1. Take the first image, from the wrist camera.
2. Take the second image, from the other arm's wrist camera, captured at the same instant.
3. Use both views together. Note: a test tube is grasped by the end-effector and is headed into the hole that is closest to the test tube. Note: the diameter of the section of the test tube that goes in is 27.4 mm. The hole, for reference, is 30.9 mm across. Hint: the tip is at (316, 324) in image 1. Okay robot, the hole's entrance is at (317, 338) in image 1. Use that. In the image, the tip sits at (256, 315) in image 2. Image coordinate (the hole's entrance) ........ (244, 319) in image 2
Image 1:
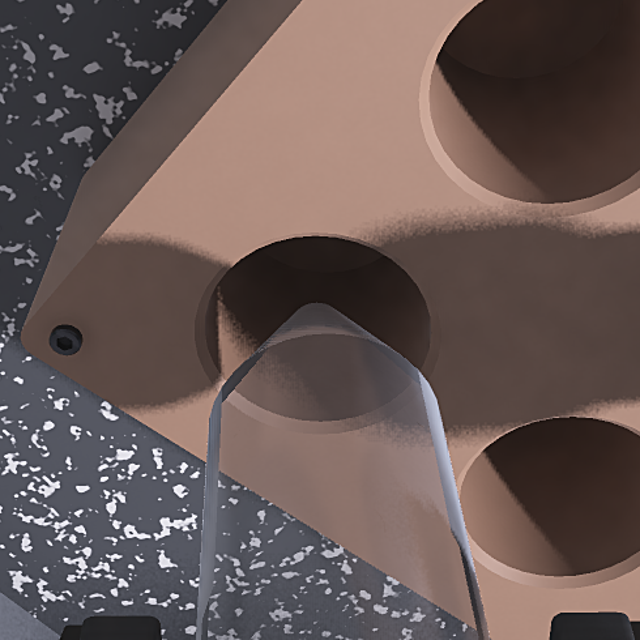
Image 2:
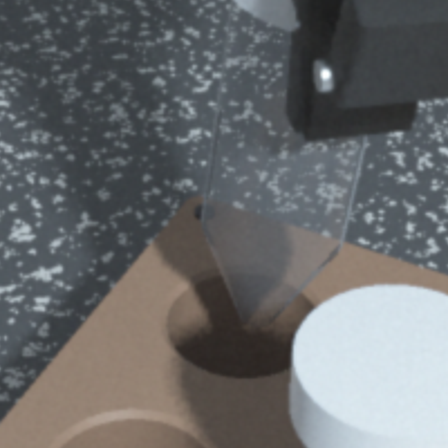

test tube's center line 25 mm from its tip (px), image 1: (325, 436)
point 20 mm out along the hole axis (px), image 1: (312, 435)
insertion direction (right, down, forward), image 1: [0.03, -0.48, 0.88]
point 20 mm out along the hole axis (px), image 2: (247, 242)
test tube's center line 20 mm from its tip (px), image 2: (270, 242)
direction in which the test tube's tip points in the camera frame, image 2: [-0.17, 0.71, 0.69]
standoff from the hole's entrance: 1 mm
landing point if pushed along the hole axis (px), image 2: (256, 317)
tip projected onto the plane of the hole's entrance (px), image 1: (316, 322)
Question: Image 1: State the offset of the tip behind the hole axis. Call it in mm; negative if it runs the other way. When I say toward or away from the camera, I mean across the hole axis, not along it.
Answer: -3
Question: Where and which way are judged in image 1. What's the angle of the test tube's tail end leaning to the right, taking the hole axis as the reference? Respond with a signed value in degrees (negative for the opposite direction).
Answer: 4
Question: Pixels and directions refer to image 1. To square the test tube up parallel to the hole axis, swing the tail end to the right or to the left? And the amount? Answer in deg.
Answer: 4 degrees left
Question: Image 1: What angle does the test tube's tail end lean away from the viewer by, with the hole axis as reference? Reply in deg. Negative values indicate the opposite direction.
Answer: -5
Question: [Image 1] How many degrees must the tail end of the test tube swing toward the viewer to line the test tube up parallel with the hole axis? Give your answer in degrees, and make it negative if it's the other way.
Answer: -5
